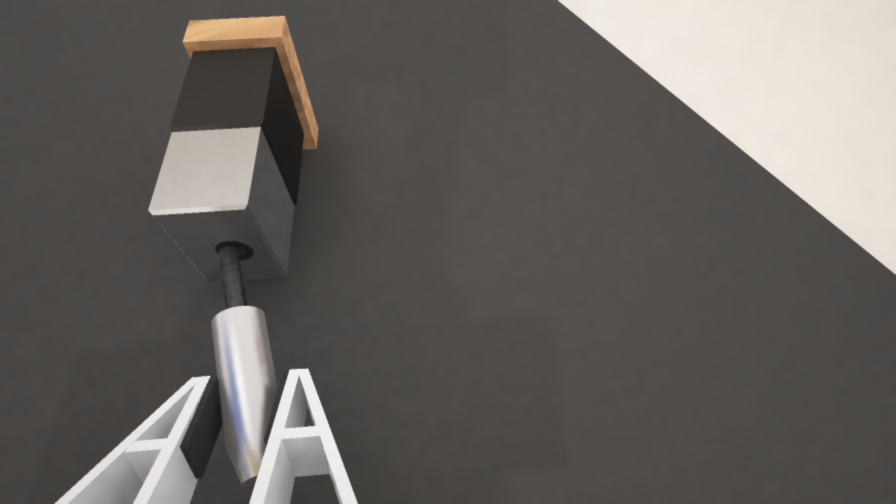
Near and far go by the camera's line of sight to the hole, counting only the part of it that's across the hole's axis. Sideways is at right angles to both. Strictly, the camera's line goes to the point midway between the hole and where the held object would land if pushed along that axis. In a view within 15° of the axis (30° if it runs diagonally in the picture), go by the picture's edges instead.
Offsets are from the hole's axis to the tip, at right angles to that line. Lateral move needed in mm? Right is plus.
1.3 mm

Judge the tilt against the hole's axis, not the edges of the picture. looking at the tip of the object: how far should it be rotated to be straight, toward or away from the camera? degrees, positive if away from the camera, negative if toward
-7°

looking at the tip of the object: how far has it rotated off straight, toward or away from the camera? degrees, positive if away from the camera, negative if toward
+7°

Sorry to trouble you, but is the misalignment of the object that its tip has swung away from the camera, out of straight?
Yes

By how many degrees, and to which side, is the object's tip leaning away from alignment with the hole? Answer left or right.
14 degrees, left

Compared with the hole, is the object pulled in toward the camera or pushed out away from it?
Pulled in

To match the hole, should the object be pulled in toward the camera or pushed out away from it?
Pushed out
